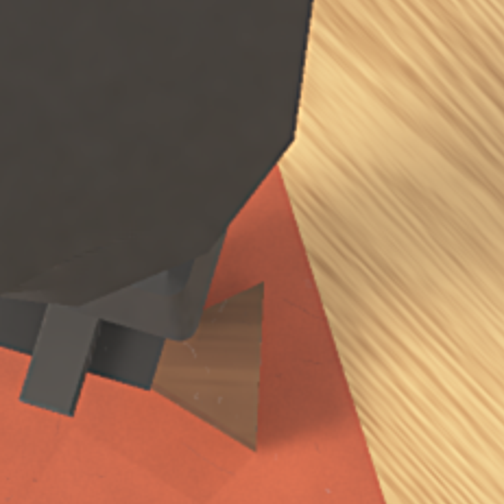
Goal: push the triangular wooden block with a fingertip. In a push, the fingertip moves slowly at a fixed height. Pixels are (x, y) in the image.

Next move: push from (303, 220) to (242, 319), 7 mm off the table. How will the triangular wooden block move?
It slides along with almost no turn.
